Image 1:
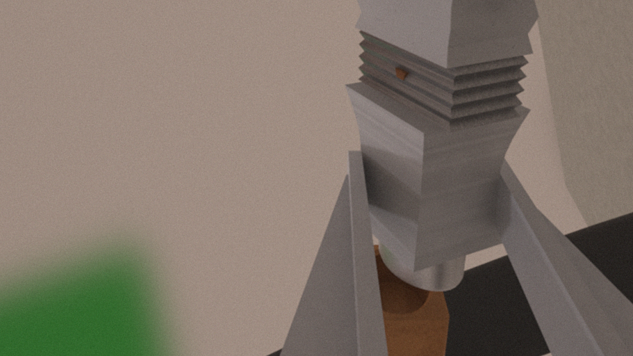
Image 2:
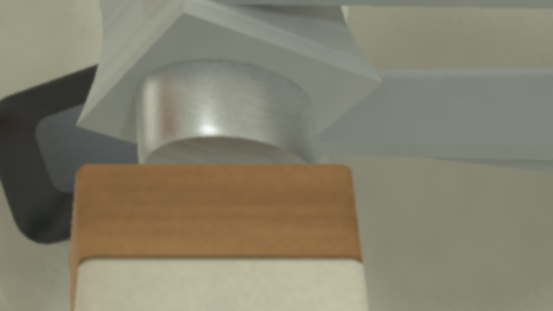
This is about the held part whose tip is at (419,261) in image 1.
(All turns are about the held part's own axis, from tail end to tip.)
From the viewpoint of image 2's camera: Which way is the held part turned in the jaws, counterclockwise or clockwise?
Clockwise
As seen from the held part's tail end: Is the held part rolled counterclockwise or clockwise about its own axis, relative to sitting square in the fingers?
Counterclockwise
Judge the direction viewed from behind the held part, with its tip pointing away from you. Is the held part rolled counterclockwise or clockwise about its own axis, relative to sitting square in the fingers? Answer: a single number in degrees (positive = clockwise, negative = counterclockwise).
-26.8
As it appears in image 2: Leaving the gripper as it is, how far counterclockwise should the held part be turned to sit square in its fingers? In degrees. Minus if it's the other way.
26.8
